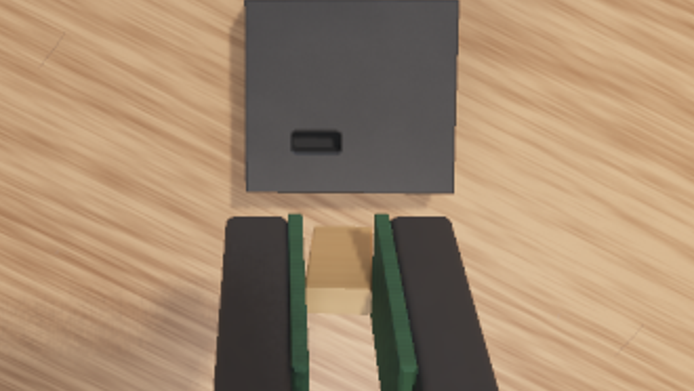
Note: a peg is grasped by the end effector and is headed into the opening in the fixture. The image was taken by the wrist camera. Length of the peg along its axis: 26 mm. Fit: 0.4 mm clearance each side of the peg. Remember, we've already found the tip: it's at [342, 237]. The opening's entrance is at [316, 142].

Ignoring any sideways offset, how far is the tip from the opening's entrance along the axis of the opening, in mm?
Can't tell exactly when looking along the axis: probably 46 to 72 mm. A side view would help.
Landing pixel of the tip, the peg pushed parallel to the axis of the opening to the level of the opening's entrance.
[337, 162]
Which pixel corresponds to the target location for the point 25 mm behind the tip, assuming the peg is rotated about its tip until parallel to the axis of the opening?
[346, 285]
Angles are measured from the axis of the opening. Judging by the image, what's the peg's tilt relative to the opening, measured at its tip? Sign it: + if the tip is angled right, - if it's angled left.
3°
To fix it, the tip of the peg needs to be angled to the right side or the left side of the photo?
It needs to be angled to the left side.
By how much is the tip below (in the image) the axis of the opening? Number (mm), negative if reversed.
4
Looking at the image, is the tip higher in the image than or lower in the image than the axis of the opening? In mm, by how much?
Lower, 4 mm
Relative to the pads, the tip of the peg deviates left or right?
Right
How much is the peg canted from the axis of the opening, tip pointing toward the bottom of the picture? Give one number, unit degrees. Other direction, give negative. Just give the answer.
-4
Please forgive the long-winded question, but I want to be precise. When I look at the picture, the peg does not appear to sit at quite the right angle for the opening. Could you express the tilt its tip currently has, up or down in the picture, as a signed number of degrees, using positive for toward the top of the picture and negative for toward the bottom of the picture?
+4°
